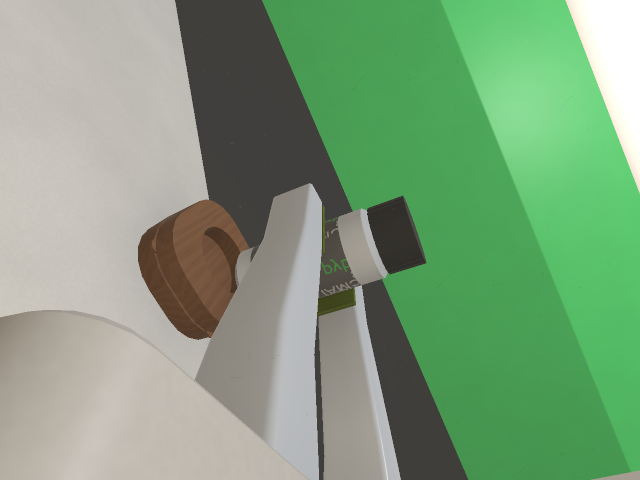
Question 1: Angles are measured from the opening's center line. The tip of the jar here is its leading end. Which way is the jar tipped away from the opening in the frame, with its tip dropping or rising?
rising
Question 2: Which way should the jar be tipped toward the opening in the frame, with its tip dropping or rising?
dropping
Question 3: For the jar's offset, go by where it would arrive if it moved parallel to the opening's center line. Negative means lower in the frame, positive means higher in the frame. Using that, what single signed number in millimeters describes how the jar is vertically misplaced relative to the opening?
-11.9 mm
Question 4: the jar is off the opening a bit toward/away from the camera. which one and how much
toward, 6.1 mm
